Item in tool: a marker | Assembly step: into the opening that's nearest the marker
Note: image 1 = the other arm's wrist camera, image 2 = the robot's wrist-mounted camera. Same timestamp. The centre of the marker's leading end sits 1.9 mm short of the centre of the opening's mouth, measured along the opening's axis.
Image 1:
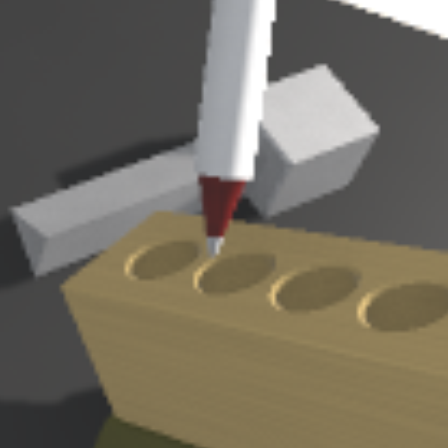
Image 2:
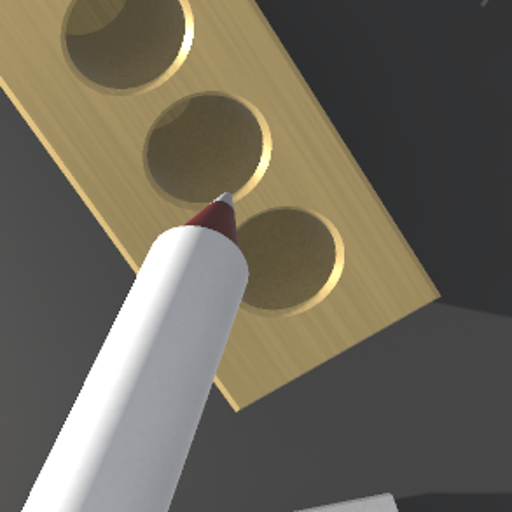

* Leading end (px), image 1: (211, 256)
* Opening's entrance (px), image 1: (234, 270)
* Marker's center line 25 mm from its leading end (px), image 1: (225, 146)
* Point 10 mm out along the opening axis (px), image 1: (220, 232)
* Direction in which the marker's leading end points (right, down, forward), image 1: [-0.08, 0.98, 0.17]
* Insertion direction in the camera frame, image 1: [0.39, 0.86, 0.33]
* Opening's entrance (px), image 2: (206, 151)
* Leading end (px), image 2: (227, 195)
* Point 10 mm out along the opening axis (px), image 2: (228, 175)
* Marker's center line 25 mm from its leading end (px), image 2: (187, 292)
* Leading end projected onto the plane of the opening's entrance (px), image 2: (223, 191)
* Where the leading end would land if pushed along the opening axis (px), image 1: (214, 263)
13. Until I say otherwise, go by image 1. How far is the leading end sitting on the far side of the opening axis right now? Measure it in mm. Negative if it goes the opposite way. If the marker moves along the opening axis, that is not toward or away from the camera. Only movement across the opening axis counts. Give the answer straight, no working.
5.9
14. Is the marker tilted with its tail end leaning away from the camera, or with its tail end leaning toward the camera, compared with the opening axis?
Away
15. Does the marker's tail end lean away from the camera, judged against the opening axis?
Yes
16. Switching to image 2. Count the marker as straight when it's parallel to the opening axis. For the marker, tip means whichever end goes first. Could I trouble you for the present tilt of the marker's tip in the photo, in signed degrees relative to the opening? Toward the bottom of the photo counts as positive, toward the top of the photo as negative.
-11°
